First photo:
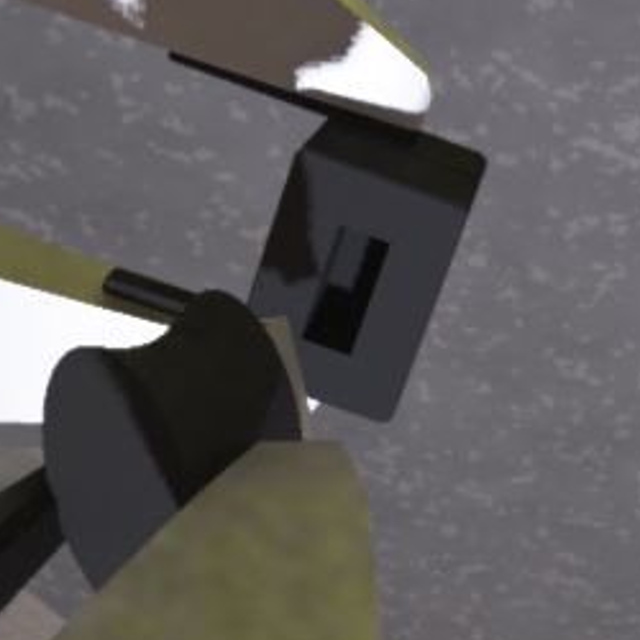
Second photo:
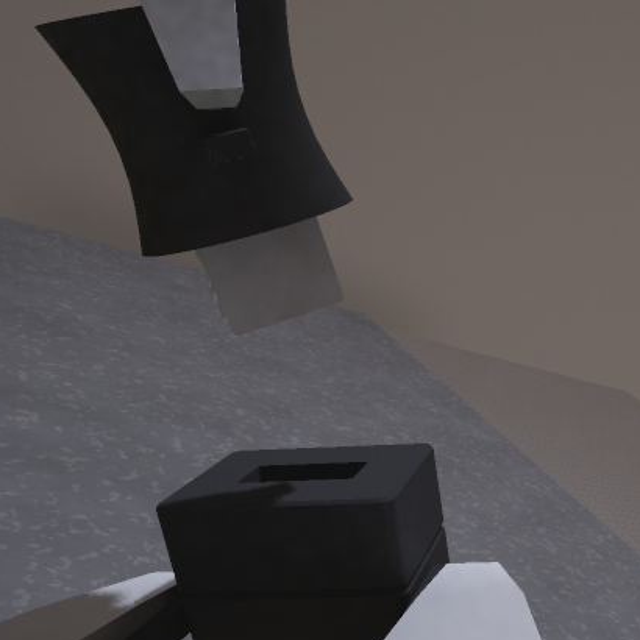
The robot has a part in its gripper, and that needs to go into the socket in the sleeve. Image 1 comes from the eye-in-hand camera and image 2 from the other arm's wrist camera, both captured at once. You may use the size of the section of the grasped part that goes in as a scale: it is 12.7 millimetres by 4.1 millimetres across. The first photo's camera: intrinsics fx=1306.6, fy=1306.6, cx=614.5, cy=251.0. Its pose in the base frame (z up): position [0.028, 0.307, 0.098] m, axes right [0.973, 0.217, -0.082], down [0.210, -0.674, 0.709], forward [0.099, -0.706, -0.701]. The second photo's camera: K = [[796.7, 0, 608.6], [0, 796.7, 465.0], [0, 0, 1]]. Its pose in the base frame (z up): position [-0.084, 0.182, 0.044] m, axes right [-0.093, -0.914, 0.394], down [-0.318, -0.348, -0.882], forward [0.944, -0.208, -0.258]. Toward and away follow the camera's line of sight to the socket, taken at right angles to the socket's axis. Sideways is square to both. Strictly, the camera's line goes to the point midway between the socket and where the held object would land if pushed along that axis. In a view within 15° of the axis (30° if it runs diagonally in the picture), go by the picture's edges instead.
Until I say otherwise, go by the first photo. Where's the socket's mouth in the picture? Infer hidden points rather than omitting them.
(344, 291)
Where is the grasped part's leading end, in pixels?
(283, 380)
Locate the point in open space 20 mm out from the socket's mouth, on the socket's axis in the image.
(303, 364)
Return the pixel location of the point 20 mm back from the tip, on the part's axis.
(188, 444)
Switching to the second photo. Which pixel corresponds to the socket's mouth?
(304, 472)
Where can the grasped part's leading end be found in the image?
(287, 314)
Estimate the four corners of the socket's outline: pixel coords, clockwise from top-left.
(236, 483), (258, 465), (368, 461), (352, 478)
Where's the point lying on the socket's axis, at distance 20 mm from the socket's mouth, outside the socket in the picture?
(271, 311)
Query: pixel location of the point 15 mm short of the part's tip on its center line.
(234, 179)
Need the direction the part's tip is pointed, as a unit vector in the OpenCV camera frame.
[0.16, 0.84, 0.51]
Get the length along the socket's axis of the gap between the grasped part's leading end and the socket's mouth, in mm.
19.8
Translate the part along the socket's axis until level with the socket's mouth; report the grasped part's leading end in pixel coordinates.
(319, 475)
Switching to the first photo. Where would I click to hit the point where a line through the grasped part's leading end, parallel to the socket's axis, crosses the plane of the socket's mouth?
(326, 306)
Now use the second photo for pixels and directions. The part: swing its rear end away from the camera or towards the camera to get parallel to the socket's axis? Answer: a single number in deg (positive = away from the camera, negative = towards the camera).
7
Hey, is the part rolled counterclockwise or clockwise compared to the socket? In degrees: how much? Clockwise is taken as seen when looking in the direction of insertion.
34 deg counterclockwise
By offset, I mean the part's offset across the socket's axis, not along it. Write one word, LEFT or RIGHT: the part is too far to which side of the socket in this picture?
RIGHT
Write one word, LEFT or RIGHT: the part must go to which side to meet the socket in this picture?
LEFT
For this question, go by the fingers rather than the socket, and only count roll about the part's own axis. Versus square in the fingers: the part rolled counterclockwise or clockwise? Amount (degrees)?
9 deg counterclockwise
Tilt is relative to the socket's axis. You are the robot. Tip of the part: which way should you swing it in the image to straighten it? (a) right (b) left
b
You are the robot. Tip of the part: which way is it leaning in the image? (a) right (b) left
a
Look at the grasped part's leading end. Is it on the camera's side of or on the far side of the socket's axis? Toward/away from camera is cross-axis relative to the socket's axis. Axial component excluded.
Camera's side
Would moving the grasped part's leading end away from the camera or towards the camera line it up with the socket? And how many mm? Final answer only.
2.3 mm away
